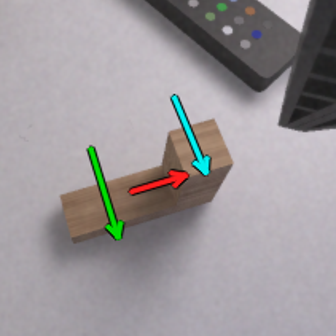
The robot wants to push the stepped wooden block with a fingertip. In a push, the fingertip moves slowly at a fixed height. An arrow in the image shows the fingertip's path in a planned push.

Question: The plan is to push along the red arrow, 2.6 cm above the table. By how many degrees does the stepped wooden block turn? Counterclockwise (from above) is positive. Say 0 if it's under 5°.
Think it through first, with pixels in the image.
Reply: The push goes from (131, 191) to (185, 175).
In the image, it goes mostly right.
The center of mass is at (161, 183).
The push's line passes through the center of mass.
Pushing right, through the center of mass, slides it with almost no turn.
Answer: 0
